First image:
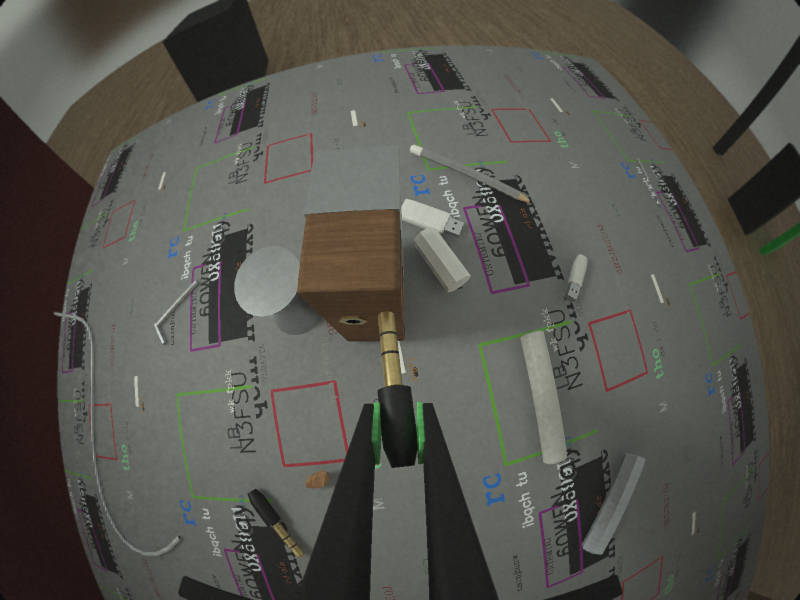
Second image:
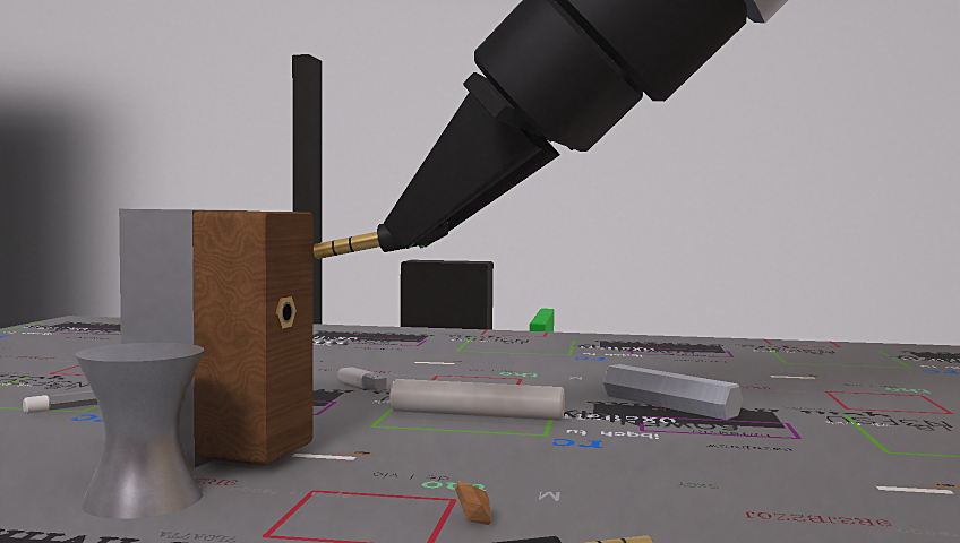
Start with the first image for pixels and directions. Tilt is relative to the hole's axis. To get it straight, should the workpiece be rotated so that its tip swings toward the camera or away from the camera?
Toward the camera
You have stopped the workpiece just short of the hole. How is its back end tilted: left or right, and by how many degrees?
Right, 4.5°
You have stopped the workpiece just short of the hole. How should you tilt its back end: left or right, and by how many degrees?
Left, 4.5°
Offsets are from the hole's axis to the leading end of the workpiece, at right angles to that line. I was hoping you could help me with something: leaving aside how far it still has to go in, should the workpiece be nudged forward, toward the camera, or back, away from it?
back
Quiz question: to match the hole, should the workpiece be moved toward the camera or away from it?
Away from it
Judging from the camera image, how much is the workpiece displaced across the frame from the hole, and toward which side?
13.7 mm toward the right
